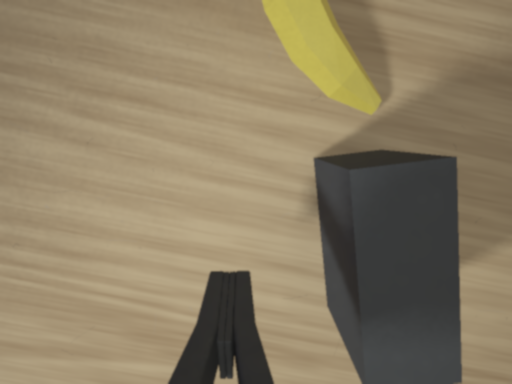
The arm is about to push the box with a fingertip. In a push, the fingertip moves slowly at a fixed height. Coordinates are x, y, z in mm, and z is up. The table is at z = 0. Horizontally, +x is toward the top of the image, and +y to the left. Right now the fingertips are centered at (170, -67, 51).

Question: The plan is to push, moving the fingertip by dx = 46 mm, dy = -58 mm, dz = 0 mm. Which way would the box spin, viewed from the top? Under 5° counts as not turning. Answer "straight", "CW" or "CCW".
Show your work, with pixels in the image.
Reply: The push goes from (230, 287) to (364, 186).
In the image, it goes mostly right.
The center of mass is at (375, 251). Projected to the push's height, it's at (387, 262).
The push's line passes above the center of mass.
Pushing right, above the center of mass, turns it clockwise.
Answer: CW

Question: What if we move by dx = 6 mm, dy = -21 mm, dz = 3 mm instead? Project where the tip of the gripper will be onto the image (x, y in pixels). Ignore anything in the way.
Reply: (277, 277)
